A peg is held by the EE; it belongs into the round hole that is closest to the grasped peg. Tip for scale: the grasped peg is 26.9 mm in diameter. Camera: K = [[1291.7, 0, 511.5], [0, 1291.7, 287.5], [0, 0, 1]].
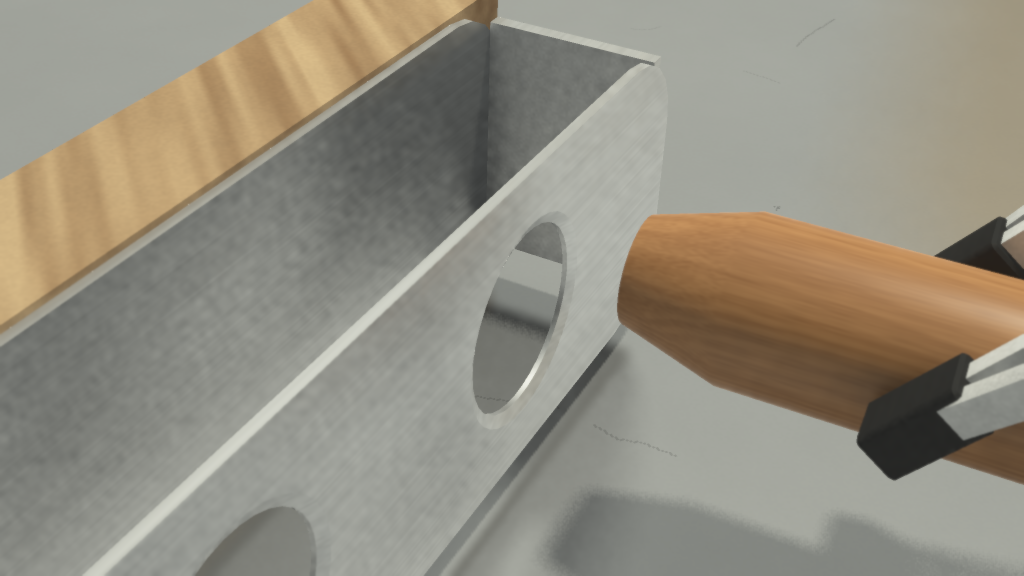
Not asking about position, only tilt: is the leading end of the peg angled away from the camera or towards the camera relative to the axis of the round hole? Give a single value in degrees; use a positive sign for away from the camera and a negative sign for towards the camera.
-1
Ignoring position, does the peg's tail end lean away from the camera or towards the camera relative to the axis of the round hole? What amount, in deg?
Away, 1°
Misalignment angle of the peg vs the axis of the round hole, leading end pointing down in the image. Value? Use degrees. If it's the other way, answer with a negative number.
+1
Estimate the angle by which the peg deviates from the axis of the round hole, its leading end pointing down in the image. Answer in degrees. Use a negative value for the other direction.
+1
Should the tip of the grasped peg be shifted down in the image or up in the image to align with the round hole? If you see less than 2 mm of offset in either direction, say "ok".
Down
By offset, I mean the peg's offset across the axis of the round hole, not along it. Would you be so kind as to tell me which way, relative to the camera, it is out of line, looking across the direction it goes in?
Toward the camera
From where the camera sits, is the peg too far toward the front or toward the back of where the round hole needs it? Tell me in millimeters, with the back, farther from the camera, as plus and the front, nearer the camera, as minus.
-3.0 mm
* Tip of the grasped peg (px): (639, 269)
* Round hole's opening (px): (527, 321)
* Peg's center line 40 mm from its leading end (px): (902, 346)
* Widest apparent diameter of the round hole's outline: 203 px
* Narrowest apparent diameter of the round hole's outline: 71 px
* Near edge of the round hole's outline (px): (489, 312)
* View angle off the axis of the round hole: 69°
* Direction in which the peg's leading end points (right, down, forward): [-0.90, -0.28, 0.35]
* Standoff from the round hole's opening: 15.9 mm
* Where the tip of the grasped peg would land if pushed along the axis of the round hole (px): (546, 240)
